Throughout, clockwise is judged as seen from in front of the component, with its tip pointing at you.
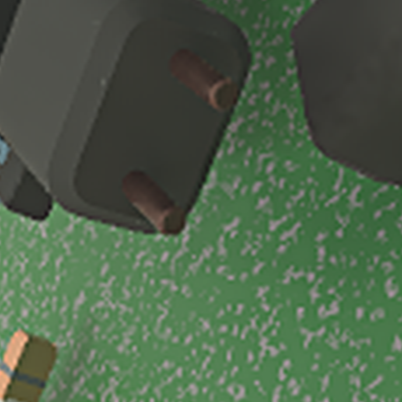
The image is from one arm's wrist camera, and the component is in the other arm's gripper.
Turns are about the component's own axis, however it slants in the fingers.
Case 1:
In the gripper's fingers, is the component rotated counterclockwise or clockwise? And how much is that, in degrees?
5° counterclockwise
